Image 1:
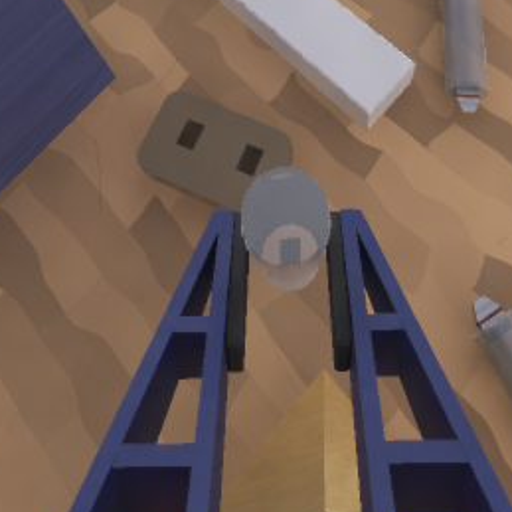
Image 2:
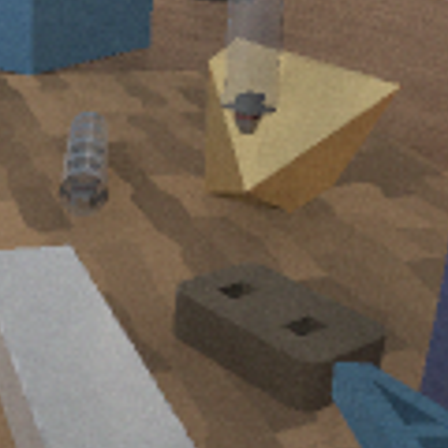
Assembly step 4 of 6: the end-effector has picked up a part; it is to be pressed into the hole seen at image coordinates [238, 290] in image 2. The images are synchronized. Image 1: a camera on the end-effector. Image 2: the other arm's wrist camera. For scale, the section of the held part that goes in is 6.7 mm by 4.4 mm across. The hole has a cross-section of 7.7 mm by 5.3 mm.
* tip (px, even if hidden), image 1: [290, 259]
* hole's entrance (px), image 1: [249, 159]
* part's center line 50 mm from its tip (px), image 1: [287, 233]
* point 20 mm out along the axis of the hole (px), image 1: [242, 137]
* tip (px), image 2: [247, 133]
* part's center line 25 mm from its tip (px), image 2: [255, 22]
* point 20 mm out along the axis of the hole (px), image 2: [247, 197]
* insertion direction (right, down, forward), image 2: [-0.03, 0.91, 0.40]
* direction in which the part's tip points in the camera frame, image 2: [-0.03, 0.94, 0.34]
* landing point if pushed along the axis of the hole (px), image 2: [238, 233]
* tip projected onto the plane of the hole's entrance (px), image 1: [294, 273]
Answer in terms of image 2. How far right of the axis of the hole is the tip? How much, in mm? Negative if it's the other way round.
-1.3
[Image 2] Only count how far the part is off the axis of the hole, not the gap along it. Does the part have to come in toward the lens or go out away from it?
in
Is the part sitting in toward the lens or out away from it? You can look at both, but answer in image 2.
out
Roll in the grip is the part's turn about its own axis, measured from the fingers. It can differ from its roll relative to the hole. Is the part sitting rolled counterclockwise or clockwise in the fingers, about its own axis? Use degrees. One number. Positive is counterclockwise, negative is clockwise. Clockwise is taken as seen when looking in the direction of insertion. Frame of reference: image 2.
0
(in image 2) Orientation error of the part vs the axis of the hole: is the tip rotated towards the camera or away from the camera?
towards
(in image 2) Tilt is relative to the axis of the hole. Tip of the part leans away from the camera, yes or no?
No
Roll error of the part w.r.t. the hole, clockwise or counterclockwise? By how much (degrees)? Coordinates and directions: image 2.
counterclockwise, 24°
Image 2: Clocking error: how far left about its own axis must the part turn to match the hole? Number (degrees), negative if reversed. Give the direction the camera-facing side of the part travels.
24
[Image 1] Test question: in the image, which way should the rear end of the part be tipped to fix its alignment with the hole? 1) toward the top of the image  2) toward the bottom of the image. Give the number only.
1
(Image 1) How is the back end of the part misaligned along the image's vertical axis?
Tilted down
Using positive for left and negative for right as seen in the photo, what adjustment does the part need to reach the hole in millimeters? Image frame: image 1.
+12.2 mm
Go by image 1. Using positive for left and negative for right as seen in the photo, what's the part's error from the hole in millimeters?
-12.2 mm
